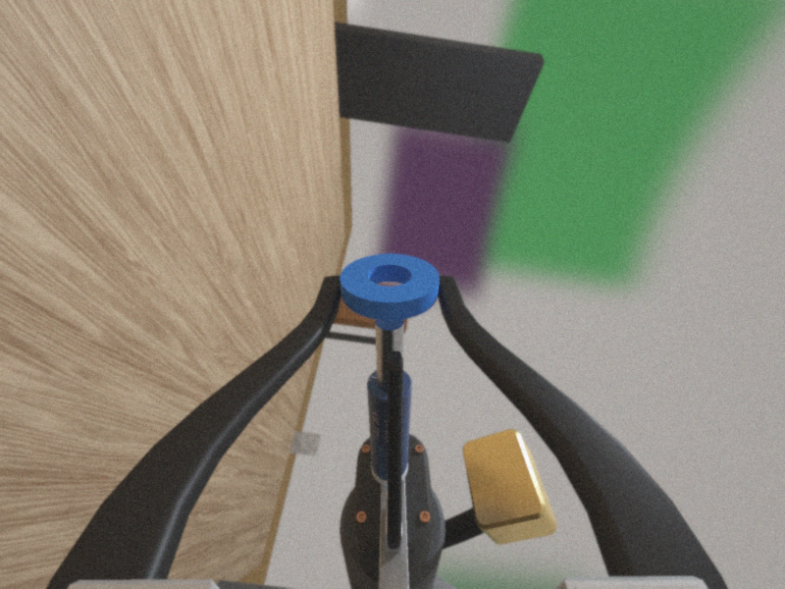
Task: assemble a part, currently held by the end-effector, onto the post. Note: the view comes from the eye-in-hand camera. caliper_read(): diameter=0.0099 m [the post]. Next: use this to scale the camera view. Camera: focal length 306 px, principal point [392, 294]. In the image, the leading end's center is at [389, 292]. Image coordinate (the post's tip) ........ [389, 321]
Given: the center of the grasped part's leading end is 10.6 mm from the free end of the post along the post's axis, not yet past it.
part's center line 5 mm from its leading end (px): [389, 278]
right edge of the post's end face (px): [404, 321]
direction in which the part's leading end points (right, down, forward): [-0.01, 0.84, 0.54]
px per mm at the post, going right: 2.9
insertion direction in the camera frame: [-0.01, 0.84, 0.54]
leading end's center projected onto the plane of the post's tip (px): [389, 318]
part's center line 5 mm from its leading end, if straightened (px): [389, 278]

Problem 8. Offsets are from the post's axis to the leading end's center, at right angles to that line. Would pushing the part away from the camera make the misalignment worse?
Yes

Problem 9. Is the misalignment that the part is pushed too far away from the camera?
Yes
